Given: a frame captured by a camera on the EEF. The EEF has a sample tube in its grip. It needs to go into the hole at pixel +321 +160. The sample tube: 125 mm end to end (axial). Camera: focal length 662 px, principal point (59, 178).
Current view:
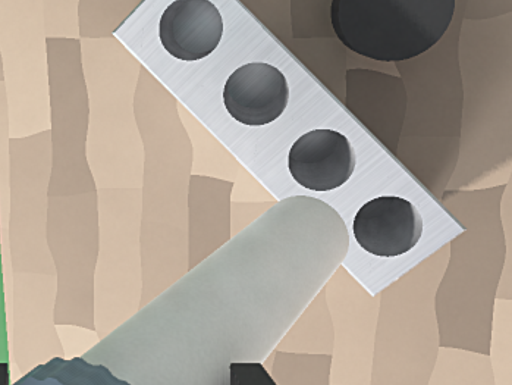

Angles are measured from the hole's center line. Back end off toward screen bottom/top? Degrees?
Toward screen bottom, 2°
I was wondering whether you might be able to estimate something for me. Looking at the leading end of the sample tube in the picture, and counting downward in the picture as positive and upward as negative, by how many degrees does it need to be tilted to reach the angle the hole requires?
+2°
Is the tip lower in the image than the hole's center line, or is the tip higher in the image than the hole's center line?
Lower
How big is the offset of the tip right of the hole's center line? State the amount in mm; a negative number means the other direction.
-13
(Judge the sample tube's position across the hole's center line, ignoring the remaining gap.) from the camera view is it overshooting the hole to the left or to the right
to the left
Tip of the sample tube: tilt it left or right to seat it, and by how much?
Left by 21°
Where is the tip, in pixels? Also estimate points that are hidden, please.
(305, 235)
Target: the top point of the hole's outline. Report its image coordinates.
(324, 129)
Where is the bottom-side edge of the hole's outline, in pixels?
(318, 191)
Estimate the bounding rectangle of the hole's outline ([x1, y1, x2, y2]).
[288, 129, 355, 190]
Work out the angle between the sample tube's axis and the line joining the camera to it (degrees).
25 deg
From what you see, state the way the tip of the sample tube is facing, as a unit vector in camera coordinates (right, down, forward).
[0.59, -0.24, 0.77]
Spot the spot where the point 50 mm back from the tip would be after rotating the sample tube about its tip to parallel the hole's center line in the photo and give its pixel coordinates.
(323, 302)
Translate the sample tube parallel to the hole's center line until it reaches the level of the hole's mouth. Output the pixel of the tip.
(288, 170)
